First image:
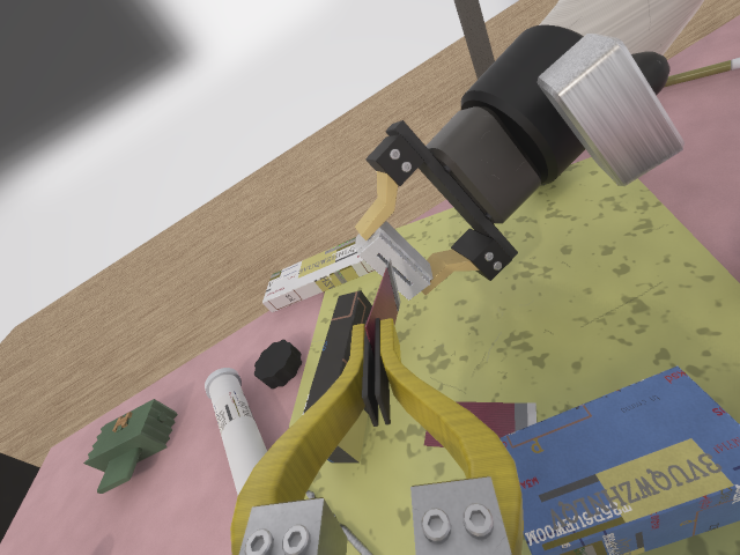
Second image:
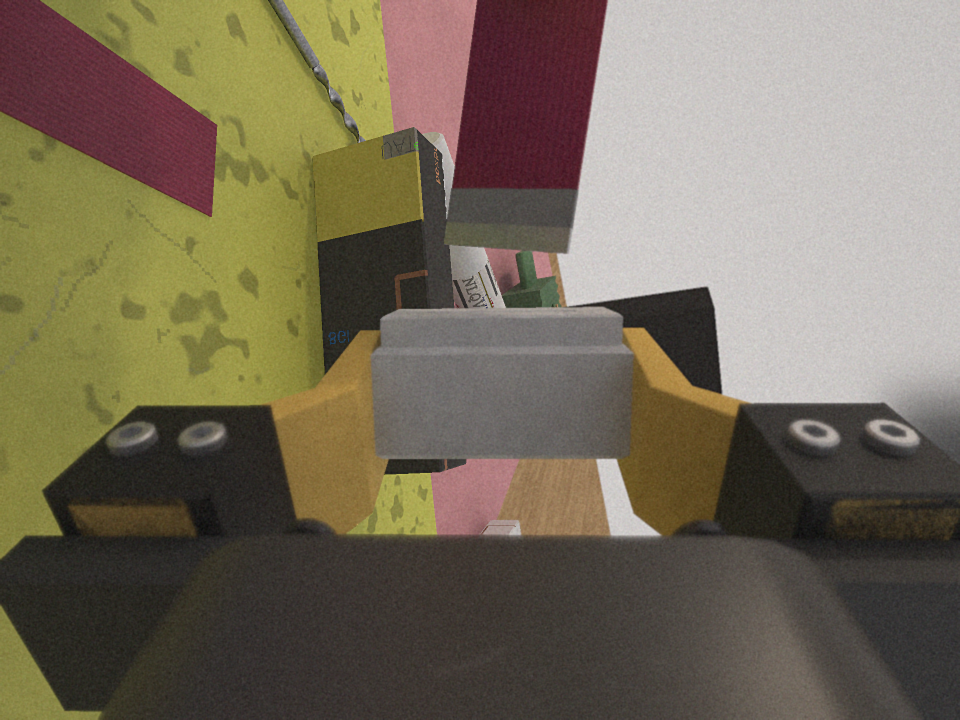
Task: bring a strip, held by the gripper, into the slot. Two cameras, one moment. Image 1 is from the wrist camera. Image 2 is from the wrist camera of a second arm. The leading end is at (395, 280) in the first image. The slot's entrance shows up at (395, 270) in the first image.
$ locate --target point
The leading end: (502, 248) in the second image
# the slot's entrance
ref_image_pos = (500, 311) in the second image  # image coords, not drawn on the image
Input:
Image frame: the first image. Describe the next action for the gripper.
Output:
Swing the strip's rear end 9.1° right and 3.7° to the far side, pivoting on its leading end. Twist it 30.8° counterclockwise, as seen from its rear end. Then slide it straight in.
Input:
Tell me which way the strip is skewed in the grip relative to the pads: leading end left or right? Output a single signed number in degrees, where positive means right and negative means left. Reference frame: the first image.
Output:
9.2
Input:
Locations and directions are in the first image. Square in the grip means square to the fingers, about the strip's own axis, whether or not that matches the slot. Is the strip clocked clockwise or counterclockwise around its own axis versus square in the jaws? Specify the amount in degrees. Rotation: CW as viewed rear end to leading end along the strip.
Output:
clockwise, 0.5°
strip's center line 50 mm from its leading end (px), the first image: (376, 345)
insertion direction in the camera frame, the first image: [0.02, -0.50, 0.87]
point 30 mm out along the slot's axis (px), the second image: (499, 129)
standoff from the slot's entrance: 11 mm
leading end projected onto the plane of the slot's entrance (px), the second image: (502, 311)
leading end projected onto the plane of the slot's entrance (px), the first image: (394, 269)
